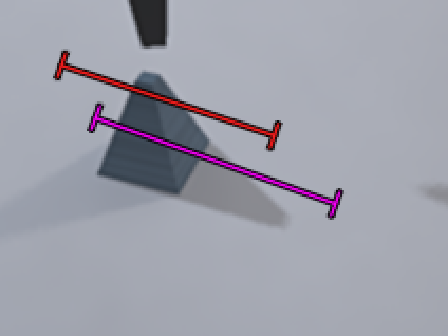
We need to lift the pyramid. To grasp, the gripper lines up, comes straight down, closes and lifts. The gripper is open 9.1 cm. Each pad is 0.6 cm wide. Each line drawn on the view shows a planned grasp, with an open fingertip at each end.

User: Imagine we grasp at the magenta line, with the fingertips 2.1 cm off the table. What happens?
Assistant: A finger catches its edge, and pushes it aside.
